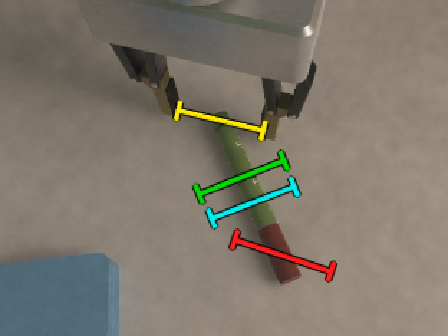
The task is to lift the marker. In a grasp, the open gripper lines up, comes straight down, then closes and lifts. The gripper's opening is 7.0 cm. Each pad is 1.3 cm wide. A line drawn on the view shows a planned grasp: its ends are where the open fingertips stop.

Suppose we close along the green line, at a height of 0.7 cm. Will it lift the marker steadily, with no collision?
Yes.
